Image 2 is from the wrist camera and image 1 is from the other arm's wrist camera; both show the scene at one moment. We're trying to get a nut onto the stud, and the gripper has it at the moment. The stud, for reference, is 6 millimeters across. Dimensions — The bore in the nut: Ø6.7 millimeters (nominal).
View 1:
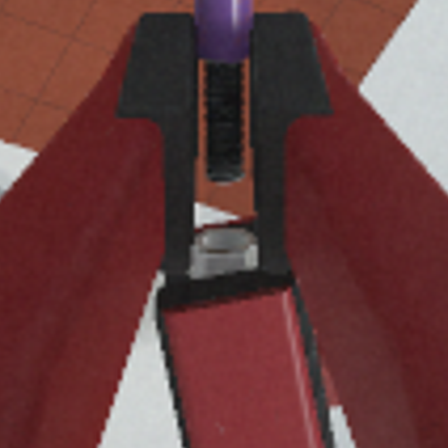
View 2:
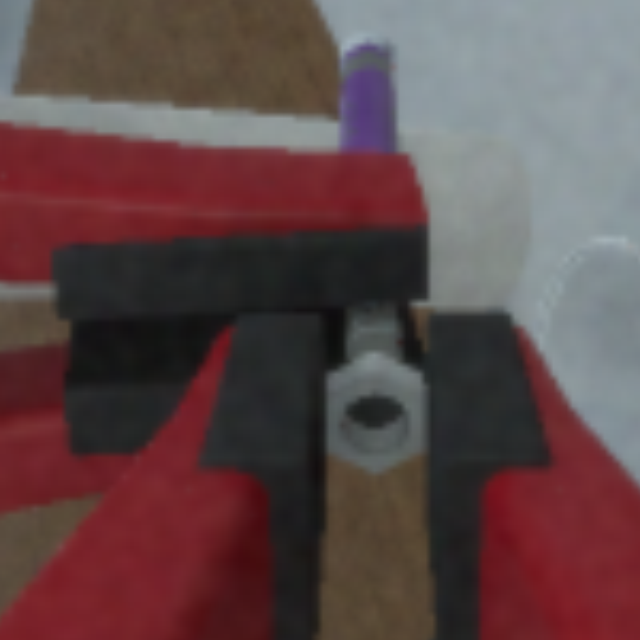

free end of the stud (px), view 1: (224, 176)
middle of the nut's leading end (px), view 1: (225, 240)
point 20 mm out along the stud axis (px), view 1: (225, 308)
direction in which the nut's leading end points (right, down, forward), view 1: [-0.01, -0.99, -0.13]
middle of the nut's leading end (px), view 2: (374, 398)
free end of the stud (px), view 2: (373, 352)
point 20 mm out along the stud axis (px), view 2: (375, 454)
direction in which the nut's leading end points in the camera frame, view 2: [-0.02, -0.39, 0.92]
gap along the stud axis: 9.6 mm
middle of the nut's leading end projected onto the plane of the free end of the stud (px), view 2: (373, 352)
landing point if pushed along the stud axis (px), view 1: (224, 176)
